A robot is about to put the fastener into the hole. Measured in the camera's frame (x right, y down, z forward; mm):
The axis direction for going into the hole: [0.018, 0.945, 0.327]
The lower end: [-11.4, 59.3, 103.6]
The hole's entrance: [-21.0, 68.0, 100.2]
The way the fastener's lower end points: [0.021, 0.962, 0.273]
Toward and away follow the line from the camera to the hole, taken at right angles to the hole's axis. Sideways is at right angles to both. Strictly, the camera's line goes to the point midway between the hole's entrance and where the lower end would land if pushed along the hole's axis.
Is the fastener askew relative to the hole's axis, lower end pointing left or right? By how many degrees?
left, 1 degree
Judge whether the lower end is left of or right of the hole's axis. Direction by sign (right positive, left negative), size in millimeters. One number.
10.9
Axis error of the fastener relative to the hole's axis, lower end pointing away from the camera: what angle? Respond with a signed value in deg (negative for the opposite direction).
-3
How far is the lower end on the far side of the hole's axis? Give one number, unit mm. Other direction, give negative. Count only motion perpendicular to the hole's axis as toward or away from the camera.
3.7
